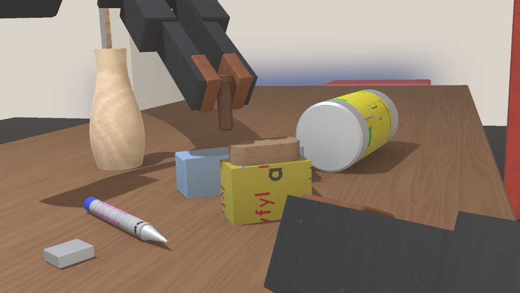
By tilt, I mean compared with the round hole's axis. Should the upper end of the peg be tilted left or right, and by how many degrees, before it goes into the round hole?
Right, 2 degrees
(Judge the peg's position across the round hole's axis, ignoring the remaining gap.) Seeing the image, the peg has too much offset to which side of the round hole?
The left
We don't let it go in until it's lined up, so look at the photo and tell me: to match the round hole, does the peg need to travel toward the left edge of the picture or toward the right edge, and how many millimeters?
Toward the right edge, 12.1 mm
